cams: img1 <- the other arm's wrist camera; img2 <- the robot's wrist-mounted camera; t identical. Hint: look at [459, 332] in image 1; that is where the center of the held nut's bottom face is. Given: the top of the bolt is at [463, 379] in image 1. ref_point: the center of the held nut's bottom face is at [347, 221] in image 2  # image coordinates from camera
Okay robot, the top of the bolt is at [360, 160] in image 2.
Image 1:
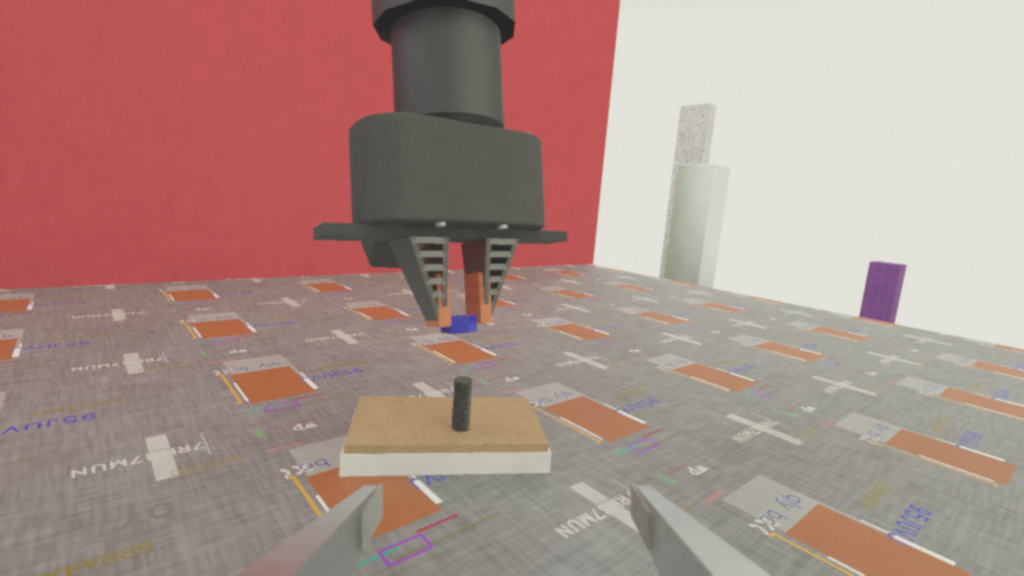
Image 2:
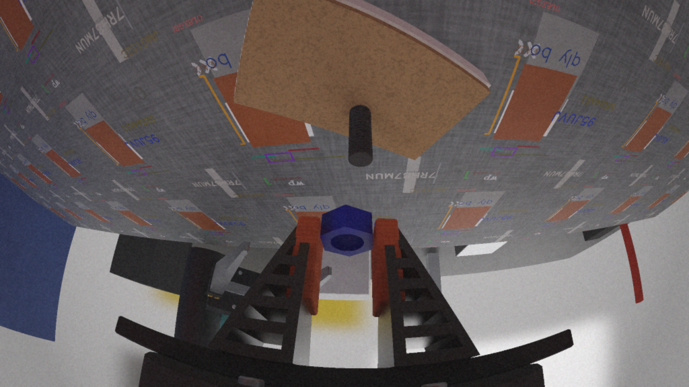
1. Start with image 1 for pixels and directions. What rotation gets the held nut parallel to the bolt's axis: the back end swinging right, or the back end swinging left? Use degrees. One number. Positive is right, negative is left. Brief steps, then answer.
Leading end at [459, 332]
10 mm back along its center line: [458, 312]
If it were straight, that would be at [460, 313]
The difference has a component of 2.1 px left
At about 1.97 px/mm, that's 2.1 / 1.97 = 1.1 mm
Its back end leans asin(1.1 / 10) = 6° that way, so its leading end points right
Answer: 6
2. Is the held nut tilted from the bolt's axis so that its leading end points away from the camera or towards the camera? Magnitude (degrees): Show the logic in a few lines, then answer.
Leading end at [459, 332]
10 mm back along its center line: [458, 312]
If it were straight, that would be at [460, 313]
The difference has a component of 0.9 px away from the camera
At about 0.46 px/mm, that's 0.9 / 0.46 = 2.0 mm
Its back end leans asin(2.0 / 10) = 12° that way, so its leading end points towards the camera
Answer: Towards, 12°
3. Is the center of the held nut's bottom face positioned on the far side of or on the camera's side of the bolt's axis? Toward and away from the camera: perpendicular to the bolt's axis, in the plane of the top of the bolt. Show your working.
Image 1: leading end at [459, 332], bolt at [463, 379]
Image 2: leading end at [347, 221], bolt at [360, 160]
Let g be the gap along the axis, d the offset away from image 1's camera, and s the offset to the right in image 1
s ≈ -3.6 mm
In image 1 it looks 23.3 mm out along the axis: 0.94 g + 0.35 d = 23.3
In image 2 it looks 20.3 mm out along the axis: 0.8 g - 0.51 d + 0.32 s = 20.3
Solving: g = 25.5 mm, d = -2.0 mm
Answer: Camera's side
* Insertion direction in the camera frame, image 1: [-0.07, 0.98, 0.17]
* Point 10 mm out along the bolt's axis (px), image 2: [360, 181]
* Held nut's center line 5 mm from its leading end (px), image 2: [347, 233]
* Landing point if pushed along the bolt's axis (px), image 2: [349, 159]
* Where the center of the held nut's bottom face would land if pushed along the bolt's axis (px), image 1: [456, 380]
